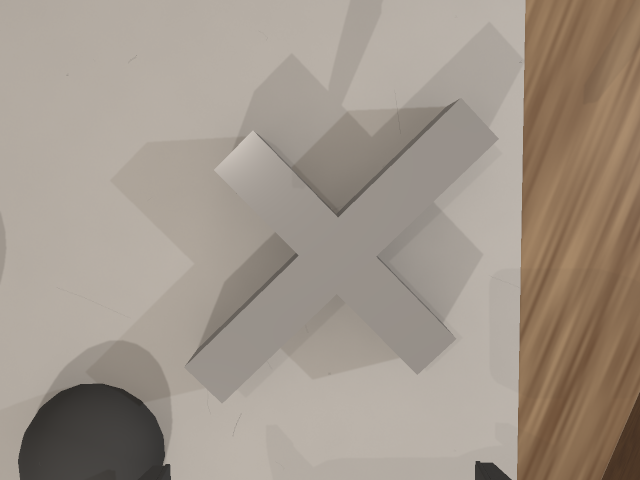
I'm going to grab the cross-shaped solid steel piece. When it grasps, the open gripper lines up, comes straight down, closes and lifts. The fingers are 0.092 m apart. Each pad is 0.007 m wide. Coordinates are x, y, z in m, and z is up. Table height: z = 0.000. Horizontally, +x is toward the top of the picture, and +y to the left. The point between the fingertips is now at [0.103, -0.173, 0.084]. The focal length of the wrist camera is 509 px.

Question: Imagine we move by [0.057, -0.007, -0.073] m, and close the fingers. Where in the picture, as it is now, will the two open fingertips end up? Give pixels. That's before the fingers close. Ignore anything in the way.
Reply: [232, 253] and [445, 251]

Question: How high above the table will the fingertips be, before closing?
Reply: 0.011 m

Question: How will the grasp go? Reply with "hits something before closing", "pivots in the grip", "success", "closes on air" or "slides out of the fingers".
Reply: success

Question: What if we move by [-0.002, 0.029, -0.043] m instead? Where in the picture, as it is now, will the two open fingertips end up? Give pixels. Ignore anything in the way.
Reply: [128, 416] and [365, 414]

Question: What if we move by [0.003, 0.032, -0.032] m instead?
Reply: [108, 415] and [360, 413]

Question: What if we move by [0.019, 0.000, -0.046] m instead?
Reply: [203, 360] and [440, 358]
